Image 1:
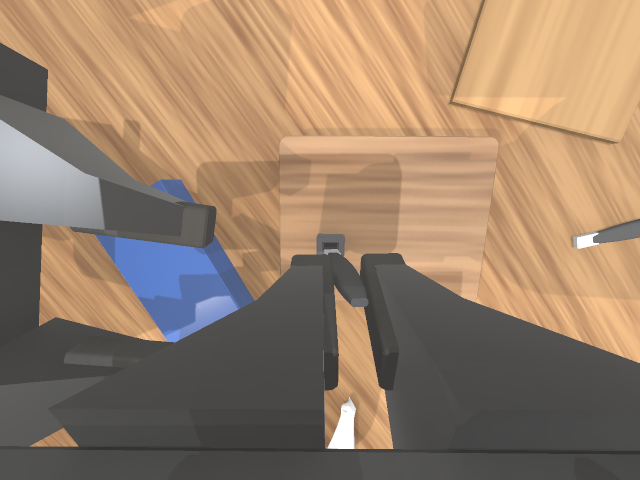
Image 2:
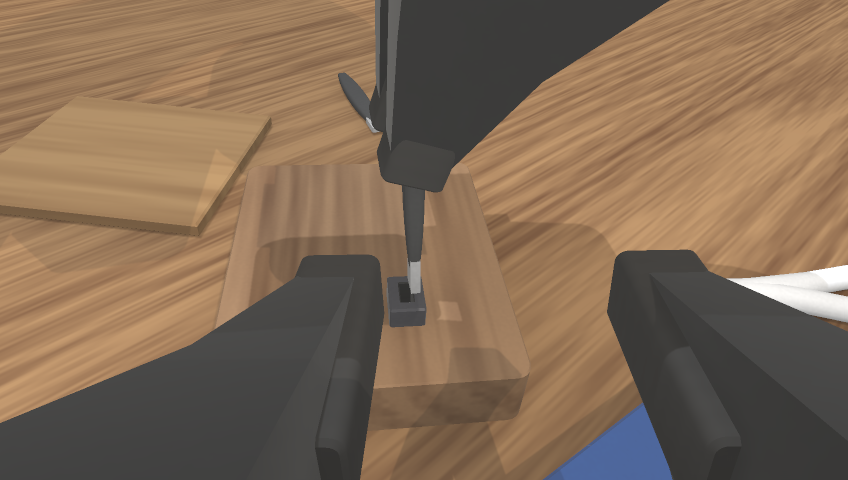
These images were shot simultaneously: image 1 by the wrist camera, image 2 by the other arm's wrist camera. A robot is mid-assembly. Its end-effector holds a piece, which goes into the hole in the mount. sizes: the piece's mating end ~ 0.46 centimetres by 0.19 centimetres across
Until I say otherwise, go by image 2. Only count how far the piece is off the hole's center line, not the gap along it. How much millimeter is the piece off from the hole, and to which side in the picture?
1.5 mm to the right
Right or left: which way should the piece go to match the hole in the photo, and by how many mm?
Left, 1.5 mm
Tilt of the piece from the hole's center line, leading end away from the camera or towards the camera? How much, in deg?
towards, 6.3 degrees
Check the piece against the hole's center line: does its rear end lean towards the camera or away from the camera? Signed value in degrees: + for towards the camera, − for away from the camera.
-6.3
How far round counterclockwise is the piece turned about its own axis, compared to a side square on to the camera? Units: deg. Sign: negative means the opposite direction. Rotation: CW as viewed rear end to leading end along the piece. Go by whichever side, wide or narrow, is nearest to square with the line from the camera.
7.8
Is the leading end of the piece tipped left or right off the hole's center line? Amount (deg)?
right, 3.0 degrees
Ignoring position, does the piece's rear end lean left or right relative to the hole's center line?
left
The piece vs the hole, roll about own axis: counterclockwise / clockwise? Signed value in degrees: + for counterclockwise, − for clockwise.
2.1
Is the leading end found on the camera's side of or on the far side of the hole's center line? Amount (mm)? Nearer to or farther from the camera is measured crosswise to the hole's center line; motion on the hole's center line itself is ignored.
far side, 0.3 mm
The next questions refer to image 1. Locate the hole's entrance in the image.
(330, 246)
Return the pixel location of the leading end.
(330, 251)
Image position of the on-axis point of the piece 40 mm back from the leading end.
(353, 292)
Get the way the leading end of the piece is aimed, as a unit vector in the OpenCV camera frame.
[-0.06, -0.18, 0.98]
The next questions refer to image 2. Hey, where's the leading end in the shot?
(414, 286)
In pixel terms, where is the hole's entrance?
(406, 291)
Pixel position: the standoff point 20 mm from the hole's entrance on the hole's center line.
(410, 212)
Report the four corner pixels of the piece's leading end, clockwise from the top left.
(408, 280), (416, 280), (420, 292), (411, 293)
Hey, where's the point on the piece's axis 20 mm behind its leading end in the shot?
(413, 199)
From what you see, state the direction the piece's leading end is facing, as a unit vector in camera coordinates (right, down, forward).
[-0.01, 0.84, 0.54]
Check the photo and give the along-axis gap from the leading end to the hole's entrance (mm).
1.2 mm
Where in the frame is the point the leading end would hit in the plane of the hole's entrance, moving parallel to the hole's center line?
(413, 291)
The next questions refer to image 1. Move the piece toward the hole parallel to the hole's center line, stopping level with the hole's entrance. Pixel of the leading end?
(330, 250)
